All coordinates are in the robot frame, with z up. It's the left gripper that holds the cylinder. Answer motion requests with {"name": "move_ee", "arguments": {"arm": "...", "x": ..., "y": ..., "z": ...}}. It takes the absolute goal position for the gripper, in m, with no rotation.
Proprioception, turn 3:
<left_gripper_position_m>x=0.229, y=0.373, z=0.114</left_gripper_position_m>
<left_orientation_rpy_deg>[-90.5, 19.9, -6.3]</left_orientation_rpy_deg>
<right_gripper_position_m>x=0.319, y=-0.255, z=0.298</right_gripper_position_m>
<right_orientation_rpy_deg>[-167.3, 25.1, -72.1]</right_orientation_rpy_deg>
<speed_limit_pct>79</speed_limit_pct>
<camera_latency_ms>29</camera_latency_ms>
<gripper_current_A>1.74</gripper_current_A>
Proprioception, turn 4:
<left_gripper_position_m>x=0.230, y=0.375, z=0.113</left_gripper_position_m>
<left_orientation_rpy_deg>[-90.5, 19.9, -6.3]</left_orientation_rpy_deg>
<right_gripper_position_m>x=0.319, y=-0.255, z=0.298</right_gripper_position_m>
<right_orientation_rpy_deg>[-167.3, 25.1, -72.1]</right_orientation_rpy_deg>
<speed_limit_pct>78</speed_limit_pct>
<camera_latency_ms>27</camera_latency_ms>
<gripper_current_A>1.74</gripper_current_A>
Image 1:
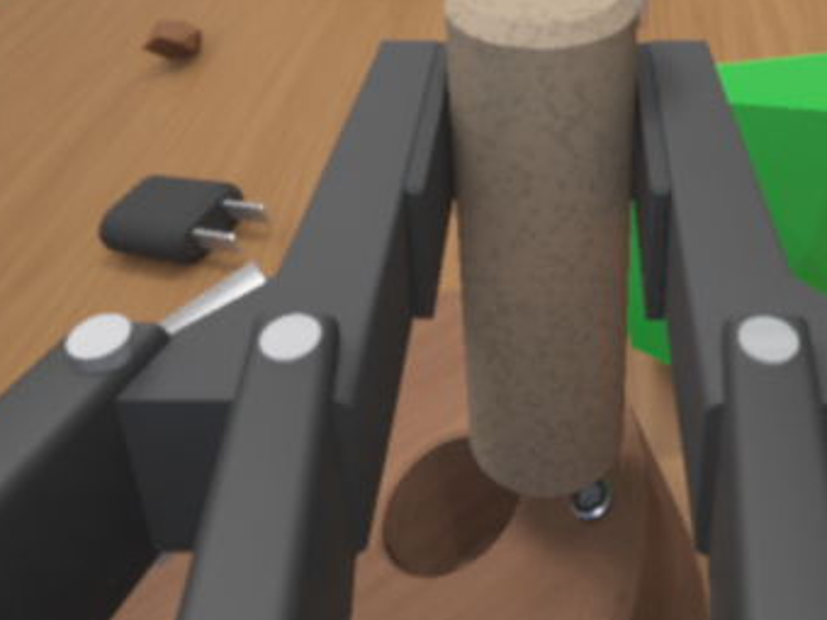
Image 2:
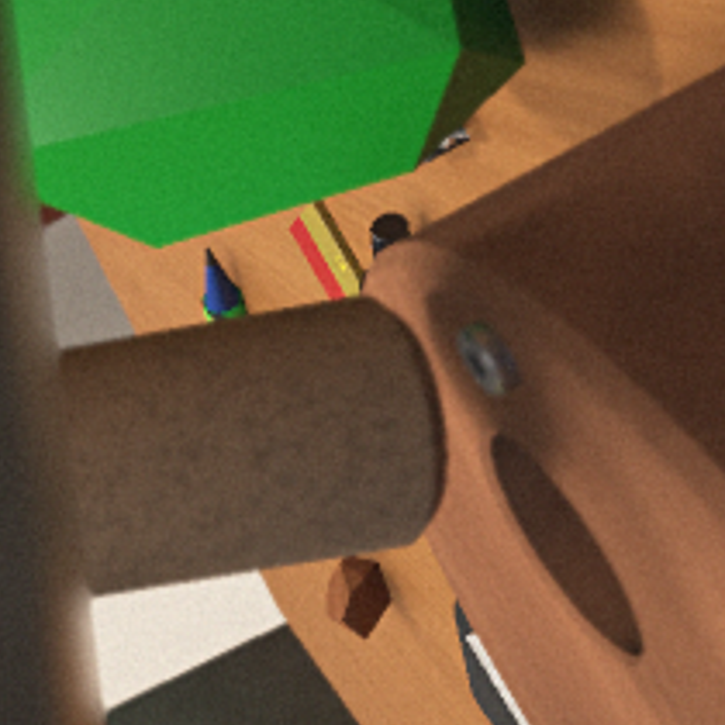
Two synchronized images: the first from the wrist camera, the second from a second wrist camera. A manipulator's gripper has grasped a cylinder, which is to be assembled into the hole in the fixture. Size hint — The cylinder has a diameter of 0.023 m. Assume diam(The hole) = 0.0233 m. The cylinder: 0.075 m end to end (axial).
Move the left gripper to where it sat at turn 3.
{"name": "move_ee", "arguments": {"arm": "left", "x": 0.229, "y": 0.373, "z": 0.114}}
